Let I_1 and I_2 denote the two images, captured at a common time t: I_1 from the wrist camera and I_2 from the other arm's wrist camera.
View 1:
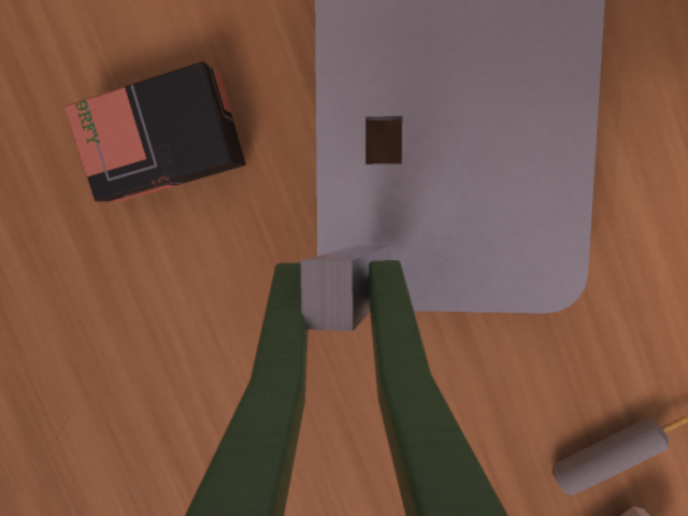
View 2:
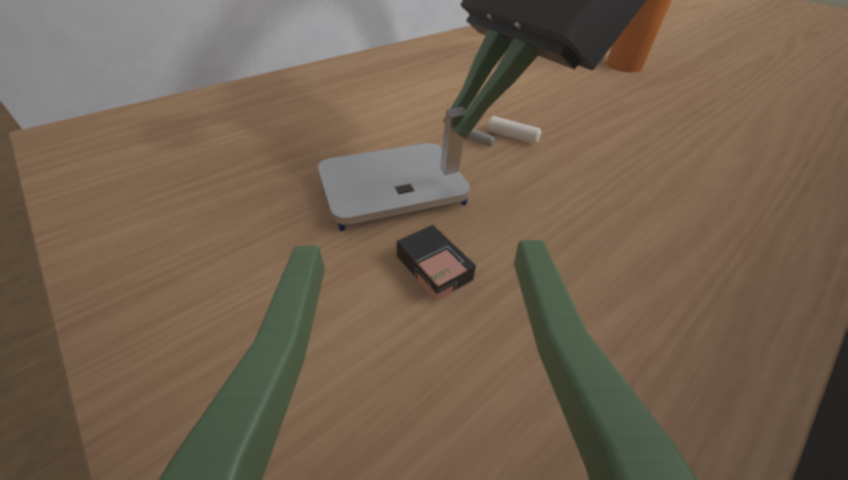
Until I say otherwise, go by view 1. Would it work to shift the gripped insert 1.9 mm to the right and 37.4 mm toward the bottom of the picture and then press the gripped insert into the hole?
No. That move goes the wrong way. Swing the gripped insert's top 8° to the right and 2° toward the bottom of the picture, pivoting on its leading end. Shift the gripped insert 1.9 mm to the right and 37.4 mm toward the top of the picture. Then slide it straight in.
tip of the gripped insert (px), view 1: (375, 266)
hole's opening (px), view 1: (383, 140)
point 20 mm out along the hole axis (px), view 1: (383, 130)
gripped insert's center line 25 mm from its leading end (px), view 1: (358, 276)
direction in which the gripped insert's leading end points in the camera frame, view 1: [0.23, -0.08, 0.97]
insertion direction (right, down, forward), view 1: [0.09, -0.12, 0.99]
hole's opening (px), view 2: (404, 189)
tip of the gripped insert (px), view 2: (449, 170)
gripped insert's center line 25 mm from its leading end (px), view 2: (452, 145)
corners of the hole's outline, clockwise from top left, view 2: (394, 186), (410, 183), (415, 191), (398, 194)
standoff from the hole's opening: 12.0 mm
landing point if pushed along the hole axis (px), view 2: (447, 182)
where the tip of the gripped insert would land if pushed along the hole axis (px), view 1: (376, 261)
